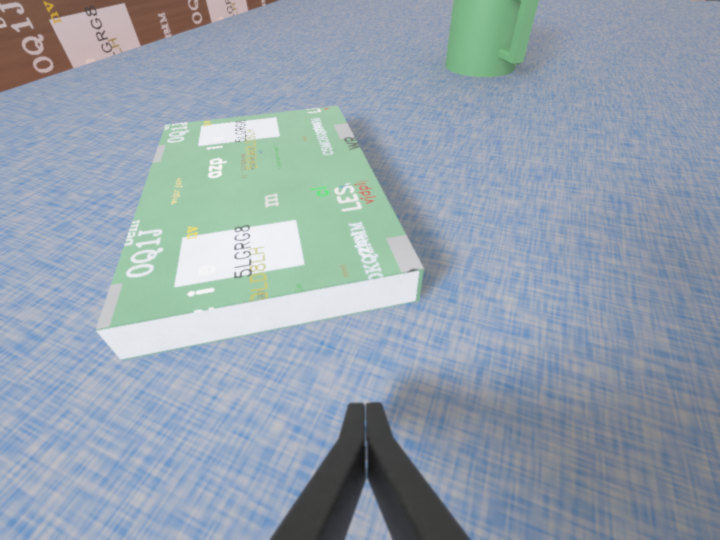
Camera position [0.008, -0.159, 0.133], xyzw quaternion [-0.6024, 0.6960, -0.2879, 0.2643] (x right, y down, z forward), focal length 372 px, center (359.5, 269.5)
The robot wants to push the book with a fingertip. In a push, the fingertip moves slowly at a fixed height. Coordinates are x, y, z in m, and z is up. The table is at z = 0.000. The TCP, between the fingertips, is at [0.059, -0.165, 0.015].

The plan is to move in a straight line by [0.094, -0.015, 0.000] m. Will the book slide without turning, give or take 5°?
No

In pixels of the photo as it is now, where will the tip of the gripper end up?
[367, 236]

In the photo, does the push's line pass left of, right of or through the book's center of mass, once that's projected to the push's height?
Right of it

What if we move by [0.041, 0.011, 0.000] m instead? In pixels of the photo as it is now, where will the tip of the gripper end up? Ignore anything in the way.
[324, 325]

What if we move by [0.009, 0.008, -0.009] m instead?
[338, 411]

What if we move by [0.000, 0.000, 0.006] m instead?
[365, 414]
